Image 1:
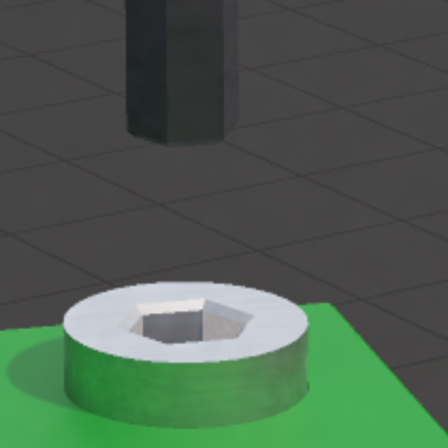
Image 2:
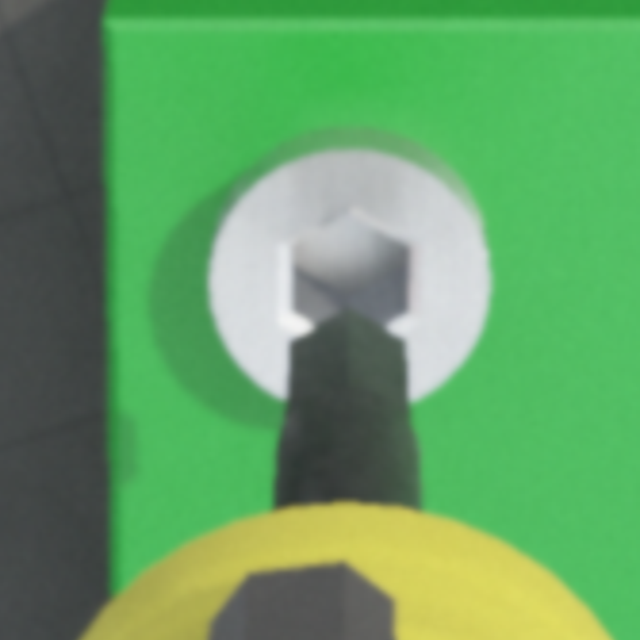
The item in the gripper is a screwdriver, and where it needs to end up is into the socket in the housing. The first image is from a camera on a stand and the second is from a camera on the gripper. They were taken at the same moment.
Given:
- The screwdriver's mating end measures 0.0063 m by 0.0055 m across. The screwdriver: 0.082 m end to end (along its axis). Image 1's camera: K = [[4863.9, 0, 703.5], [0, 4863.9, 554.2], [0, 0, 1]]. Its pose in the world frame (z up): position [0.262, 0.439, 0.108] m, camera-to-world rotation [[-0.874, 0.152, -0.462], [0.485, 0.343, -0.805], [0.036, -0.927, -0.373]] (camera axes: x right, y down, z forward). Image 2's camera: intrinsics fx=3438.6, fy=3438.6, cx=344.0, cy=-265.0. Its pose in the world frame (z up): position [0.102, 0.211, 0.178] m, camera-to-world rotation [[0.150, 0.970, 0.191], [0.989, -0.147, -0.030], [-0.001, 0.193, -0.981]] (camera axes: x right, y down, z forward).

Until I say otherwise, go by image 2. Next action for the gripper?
It's lined up and straight, so guide it straight in.
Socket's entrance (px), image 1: (185, 321)
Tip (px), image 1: (182, 133)
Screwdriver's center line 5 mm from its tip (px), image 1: (182, 45)
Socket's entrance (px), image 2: (349, 283)
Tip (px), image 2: (348, 369)
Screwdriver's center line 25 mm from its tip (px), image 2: (346, 611)
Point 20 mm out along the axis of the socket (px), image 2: (349, 445)
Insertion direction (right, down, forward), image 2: [0.00, -0.19, 0.98]
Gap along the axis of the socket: 11 mm
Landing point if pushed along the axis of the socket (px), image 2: (348, 285)
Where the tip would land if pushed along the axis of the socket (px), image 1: (183, 321)
